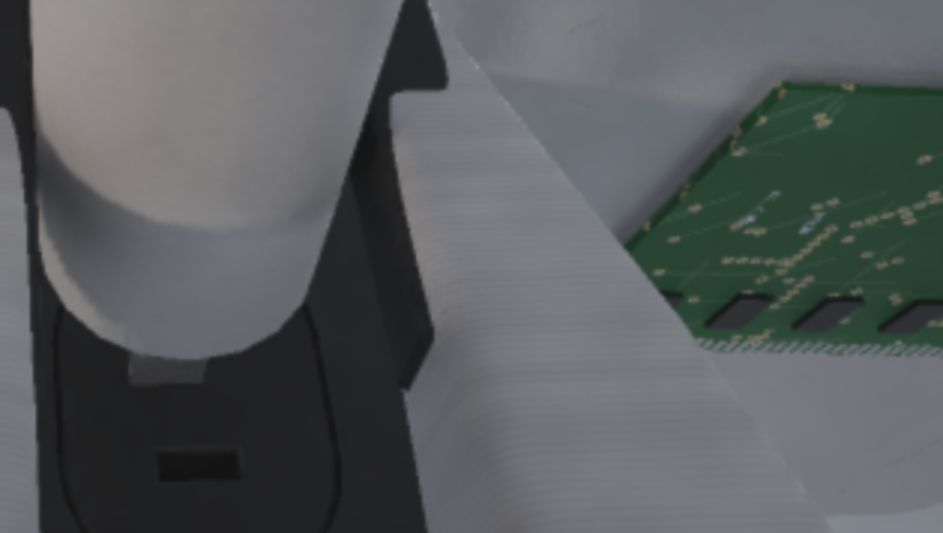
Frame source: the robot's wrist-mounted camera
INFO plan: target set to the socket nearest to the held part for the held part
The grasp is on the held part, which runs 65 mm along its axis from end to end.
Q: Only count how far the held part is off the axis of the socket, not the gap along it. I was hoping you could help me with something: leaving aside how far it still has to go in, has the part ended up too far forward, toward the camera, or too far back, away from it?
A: back
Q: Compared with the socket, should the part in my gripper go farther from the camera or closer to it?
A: It should go closer to the camera.
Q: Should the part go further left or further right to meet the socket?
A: right
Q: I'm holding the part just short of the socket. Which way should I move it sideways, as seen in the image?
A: Right.
